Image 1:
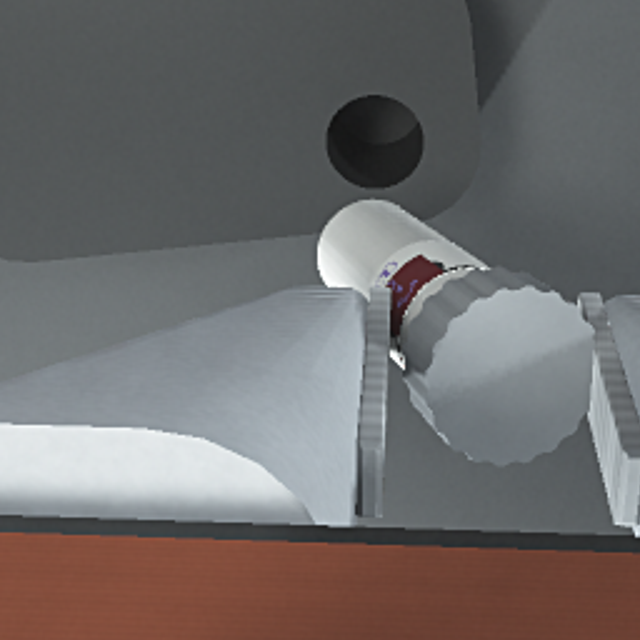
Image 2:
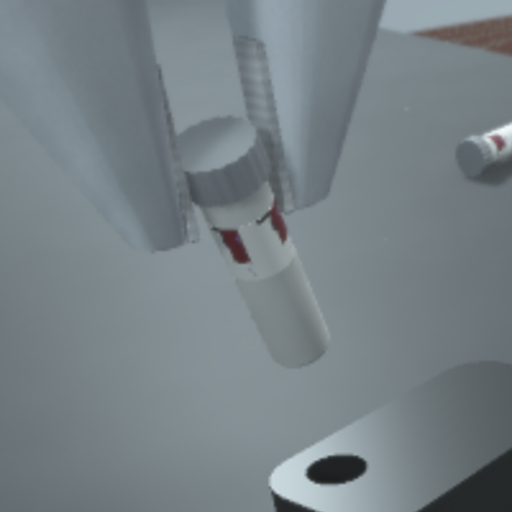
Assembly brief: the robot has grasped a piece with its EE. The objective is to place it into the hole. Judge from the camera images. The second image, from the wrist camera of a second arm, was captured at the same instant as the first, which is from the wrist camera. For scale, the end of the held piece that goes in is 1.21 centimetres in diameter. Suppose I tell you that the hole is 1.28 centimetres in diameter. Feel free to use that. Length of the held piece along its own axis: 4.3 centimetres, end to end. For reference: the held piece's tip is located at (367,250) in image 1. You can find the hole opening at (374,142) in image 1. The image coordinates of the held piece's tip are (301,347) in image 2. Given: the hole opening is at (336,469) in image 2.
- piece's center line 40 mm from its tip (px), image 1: (498,364)
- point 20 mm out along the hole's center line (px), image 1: (369,196)
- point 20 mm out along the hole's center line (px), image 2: (319,378)
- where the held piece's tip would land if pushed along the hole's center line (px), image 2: (323,462)
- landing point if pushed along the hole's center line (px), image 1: (374,175)
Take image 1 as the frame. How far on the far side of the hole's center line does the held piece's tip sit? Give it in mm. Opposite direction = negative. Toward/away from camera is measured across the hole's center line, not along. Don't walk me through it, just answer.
4.5
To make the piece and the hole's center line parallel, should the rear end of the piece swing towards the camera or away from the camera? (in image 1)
away
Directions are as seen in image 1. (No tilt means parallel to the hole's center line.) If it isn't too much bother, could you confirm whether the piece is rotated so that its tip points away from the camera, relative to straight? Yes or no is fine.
Yes
